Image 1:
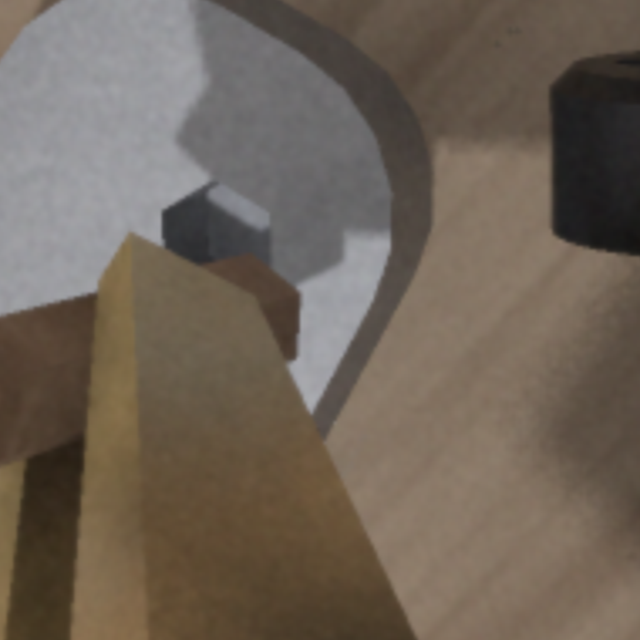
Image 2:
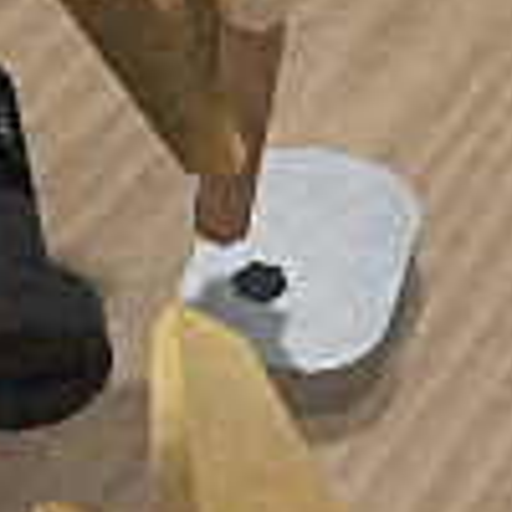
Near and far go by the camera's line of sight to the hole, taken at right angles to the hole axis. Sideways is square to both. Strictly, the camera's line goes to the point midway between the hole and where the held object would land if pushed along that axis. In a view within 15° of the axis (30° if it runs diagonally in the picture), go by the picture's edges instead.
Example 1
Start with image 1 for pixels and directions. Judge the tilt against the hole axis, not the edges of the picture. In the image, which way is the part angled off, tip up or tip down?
Tip down
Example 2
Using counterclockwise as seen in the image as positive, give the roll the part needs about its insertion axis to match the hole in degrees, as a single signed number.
5
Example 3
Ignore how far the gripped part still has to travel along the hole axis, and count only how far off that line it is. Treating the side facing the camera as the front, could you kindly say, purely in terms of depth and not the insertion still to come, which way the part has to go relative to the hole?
Toward the back
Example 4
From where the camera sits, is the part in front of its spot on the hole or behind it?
in front
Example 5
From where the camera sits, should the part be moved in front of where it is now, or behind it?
behind
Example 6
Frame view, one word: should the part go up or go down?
up
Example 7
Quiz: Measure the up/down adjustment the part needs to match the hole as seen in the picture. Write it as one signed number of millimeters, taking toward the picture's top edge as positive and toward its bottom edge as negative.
+4.6 mm
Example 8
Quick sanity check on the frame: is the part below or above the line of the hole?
Below
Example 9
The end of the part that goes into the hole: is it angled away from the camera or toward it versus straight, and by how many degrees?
Toward the camera, 3°
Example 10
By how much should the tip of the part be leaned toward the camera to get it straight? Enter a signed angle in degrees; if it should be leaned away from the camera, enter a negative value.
-3°
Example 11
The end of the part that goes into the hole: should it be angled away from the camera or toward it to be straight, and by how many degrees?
Away from the camera, 3°
